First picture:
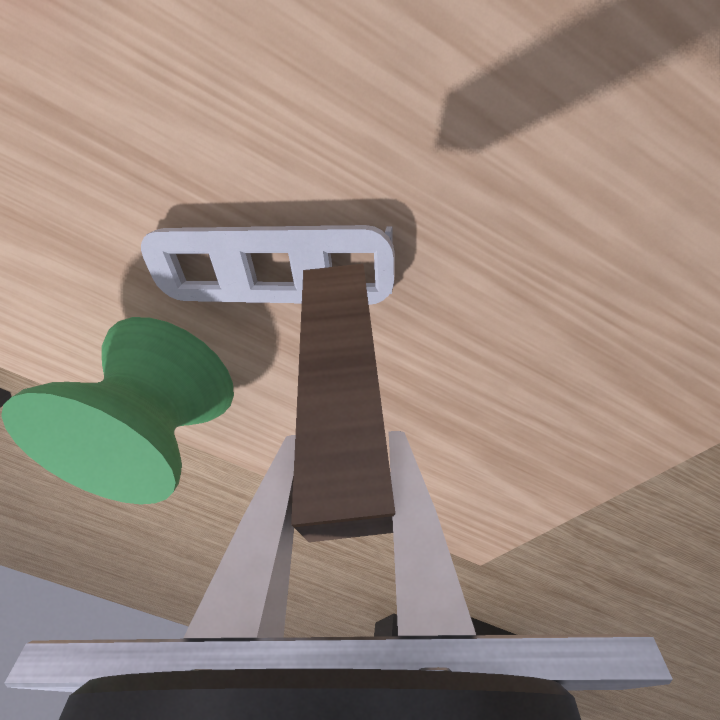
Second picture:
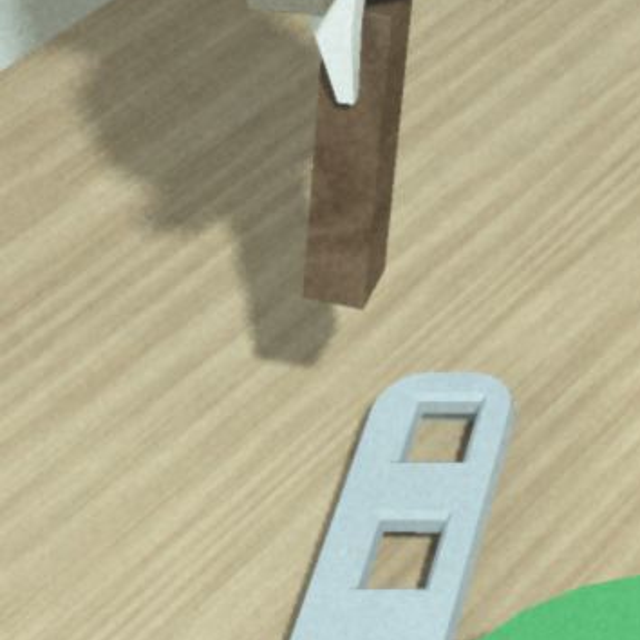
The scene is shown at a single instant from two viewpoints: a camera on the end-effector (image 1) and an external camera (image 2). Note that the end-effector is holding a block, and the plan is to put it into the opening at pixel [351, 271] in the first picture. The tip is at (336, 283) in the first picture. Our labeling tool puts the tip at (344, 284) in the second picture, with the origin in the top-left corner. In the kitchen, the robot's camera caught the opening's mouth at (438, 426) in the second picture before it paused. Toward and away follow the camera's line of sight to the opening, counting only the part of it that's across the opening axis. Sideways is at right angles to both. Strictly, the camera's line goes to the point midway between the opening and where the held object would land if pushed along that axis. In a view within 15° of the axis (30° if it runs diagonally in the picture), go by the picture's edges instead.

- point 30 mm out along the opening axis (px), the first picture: (339, 296)
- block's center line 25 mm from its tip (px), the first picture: (338, 329)
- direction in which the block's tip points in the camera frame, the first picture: [-0.09, -0.78, 0.62]
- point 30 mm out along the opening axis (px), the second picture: (416, 354)
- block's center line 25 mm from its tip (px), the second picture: (351, 208)
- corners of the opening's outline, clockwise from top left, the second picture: (417, 396), (479, 396), (461, 457), (397, 457)
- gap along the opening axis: 52.5 mm
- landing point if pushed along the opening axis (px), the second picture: (388, 413)
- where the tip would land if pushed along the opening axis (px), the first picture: (359, 240)
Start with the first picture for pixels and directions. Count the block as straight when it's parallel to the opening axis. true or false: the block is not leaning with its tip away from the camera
true
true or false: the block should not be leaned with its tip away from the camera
false
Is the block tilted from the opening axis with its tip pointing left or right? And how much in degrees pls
19° left
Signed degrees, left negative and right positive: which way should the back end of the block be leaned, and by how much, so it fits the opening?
-19°
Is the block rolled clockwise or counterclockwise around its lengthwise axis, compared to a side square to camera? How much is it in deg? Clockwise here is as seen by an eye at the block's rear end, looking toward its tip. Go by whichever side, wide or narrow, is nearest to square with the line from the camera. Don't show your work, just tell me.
6° counterclockwise
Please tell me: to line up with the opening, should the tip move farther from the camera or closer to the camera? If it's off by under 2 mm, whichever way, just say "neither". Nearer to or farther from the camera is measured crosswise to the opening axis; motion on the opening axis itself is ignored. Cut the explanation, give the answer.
farther
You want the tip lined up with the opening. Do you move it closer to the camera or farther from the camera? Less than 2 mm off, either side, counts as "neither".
farther
